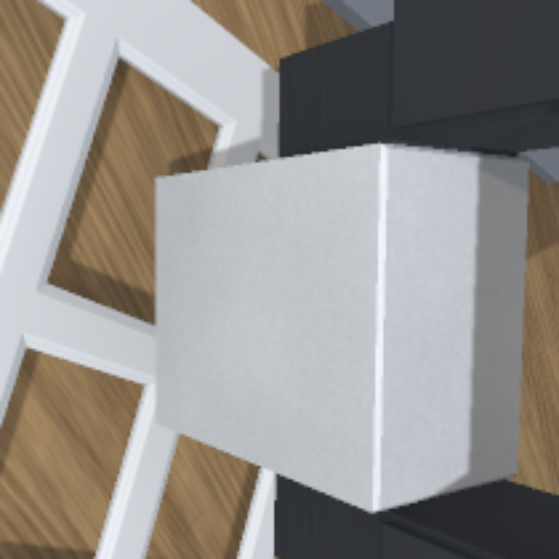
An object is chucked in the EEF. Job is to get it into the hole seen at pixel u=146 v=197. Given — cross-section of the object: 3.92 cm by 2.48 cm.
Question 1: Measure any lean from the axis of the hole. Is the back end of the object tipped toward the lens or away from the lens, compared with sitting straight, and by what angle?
Toward the lens, 10.3°
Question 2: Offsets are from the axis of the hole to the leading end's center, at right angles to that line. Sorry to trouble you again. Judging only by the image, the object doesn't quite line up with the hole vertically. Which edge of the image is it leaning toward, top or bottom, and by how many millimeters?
Bottom, 17.1 mm
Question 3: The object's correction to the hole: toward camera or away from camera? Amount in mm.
Toward camera, 7.1 mm.
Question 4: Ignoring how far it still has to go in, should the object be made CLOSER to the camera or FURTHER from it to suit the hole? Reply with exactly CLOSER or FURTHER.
CLOSER
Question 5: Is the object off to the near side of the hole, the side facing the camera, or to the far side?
far
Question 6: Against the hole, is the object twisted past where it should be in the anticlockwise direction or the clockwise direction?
anticlockwise
